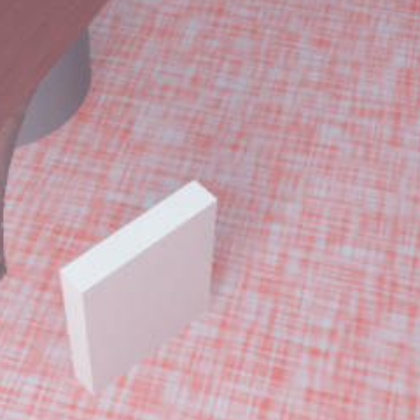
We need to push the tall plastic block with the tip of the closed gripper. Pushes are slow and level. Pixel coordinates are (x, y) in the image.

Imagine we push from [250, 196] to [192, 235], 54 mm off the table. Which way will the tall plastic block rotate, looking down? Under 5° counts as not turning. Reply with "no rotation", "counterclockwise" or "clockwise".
no rotation
